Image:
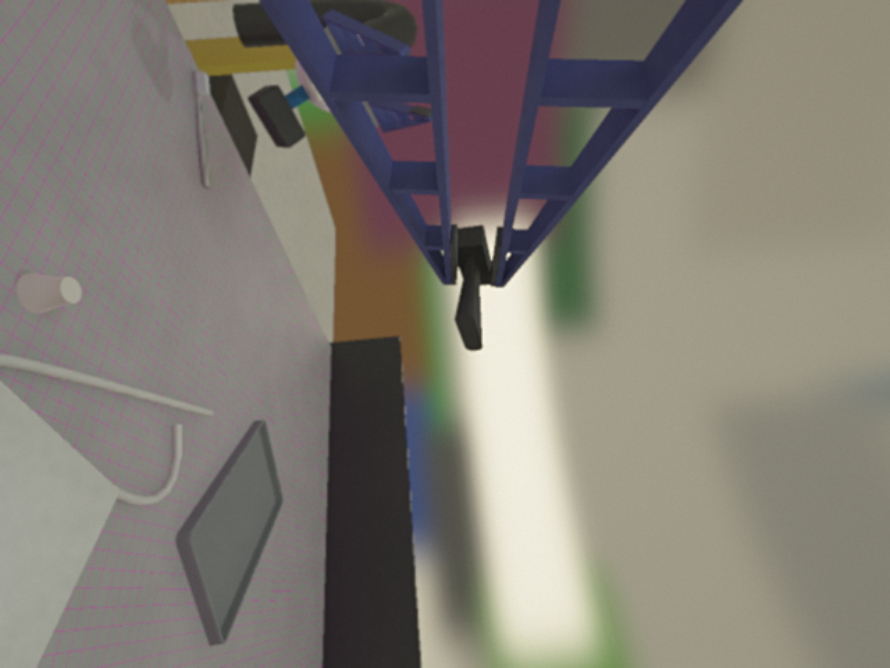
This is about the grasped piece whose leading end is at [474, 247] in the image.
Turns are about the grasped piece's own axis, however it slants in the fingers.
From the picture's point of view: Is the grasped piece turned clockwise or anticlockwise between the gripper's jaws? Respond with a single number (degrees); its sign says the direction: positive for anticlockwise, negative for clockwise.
13
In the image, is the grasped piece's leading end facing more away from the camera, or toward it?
Away
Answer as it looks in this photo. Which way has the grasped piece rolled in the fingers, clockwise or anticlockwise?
Anticlockwise
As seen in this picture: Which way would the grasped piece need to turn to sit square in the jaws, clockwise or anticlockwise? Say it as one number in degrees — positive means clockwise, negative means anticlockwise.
13
